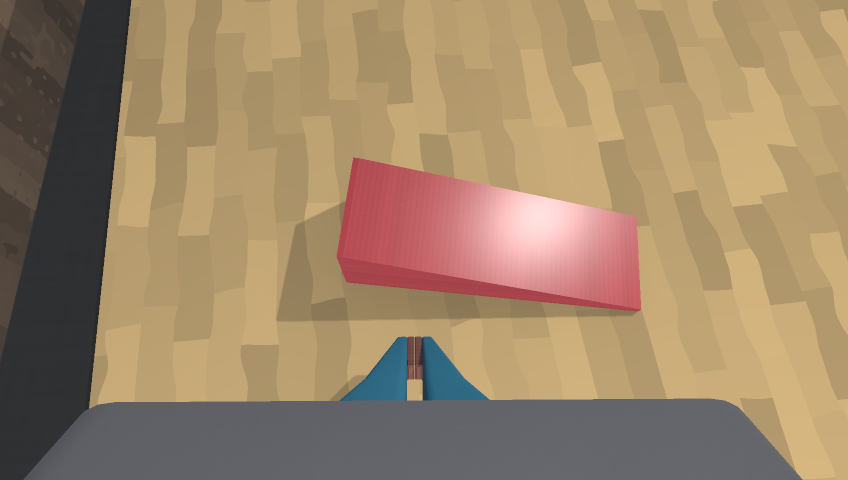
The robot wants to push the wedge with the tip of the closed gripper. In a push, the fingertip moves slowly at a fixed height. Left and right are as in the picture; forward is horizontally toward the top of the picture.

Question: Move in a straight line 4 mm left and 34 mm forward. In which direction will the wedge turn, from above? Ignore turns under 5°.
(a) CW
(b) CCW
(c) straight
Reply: a
